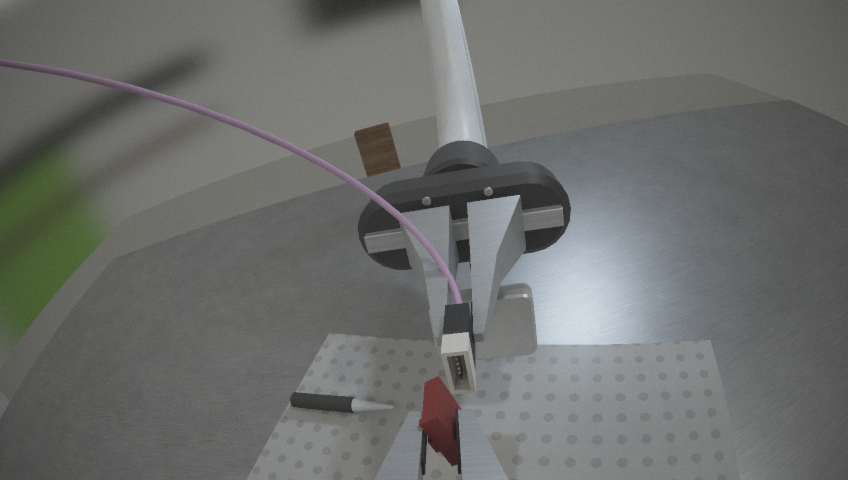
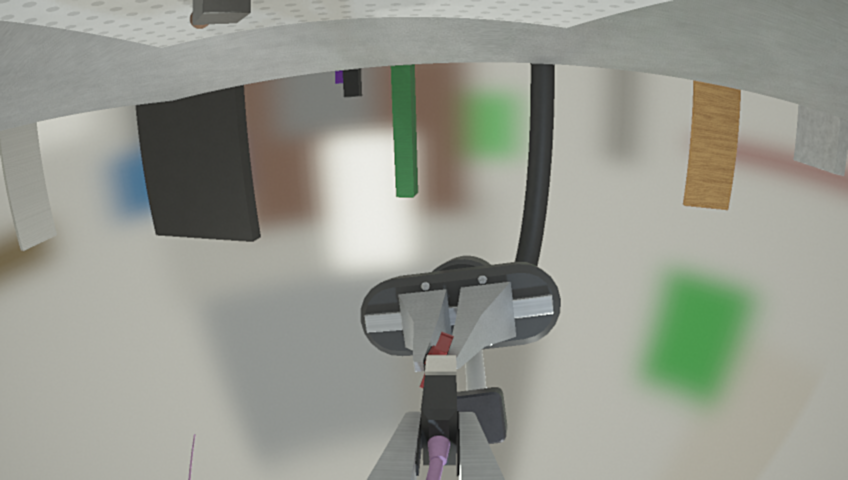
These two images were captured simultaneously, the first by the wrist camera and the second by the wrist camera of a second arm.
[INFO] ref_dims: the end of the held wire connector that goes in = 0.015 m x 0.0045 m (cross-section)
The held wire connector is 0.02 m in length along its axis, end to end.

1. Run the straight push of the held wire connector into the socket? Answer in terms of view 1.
Not yet. Tilt the held wire connector's rear end 3 deg left and 13 deg away from the camera, pivoting on its leading end. Roll it 20 deg clockwise, as seen from its rear end. Shift the held wire connector 3.8 mm right and 2.8 mm away from the camera. Then guide it straight in.
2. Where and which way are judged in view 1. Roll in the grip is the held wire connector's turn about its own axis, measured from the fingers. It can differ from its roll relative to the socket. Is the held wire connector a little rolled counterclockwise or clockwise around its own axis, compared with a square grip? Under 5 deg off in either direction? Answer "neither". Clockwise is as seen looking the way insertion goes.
counterclockwise
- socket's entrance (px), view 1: (459, 374)
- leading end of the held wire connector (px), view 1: (444, 397)
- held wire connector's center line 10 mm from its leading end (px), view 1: (445, 419)
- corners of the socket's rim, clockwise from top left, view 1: (446, 356), (463, 355), (470, 389), (454, 391)
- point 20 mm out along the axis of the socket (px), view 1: (456, 424)
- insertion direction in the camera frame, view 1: [0.10, -0.44, 0.89]
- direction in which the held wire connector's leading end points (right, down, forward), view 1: [0.04, -0.23, 0.97]
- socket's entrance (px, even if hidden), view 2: (441, 382)
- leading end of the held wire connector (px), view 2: (432, 370)
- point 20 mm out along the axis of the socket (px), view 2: (443, 350)
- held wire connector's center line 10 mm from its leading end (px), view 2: (436, 361)
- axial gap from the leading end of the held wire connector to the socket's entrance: 12.6 mm
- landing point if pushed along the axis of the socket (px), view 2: (431, 392)
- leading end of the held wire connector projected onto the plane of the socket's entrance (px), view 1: (447, 367)
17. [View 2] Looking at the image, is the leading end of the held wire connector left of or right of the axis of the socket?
left
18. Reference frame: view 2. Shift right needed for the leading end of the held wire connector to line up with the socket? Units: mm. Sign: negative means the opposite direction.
3.0
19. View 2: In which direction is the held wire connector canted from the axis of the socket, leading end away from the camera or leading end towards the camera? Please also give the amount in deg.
12 deg towards
